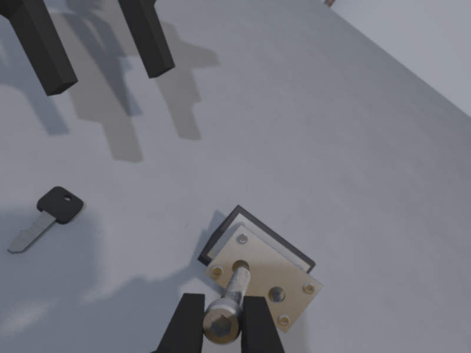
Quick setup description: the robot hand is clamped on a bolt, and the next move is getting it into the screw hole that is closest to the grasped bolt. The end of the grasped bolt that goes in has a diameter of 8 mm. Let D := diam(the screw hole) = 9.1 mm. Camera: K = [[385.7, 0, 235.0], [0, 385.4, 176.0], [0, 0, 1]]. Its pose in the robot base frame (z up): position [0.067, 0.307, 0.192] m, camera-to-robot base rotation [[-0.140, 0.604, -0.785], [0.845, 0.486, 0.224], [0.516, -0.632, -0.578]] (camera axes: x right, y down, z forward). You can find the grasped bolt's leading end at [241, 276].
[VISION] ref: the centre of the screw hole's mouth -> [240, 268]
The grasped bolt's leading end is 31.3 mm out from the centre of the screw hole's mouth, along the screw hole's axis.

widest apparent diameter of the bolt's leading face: 18 px
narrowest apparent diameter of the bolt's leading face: 17 px
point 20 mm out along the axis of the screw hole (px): [241, 281]
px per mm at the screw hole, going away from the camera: 1.9
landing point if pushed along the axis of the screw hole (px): [240, 256]
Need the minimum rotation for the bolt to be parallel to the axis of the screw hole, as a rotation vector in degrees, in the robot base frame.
[-5, -1, 7]
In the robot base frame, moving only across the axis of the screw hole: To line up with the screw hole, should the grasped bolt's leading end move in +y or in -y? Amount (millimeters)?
3.5 mm +y
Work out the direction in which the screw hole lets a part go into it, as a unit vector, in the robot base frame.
[-0.83, 0.18, -0.53]
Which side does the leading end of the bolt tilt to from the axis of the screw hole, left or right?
right
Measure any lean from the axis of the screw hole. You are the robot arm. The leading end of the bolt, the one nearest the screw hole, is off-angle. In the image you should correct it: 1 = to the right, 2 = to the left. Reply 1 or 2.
2
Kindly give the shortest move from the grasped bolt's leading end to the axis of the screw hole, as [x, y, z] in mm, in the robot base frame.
[3.5, 3.5, -4.3]
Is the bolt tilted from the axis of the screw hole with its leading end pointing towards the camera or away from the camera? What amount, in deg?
4° away
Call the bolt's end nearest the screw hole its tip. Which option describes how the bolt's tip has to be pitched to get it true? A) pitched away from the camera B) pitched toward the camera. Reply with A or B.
B
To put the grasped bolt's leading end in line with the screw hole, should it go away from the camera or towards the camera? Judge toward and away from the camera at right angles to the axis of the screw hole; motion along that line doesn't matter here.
away
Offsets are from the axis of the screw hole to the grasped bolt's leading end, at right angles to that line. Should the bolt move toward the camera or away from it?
away
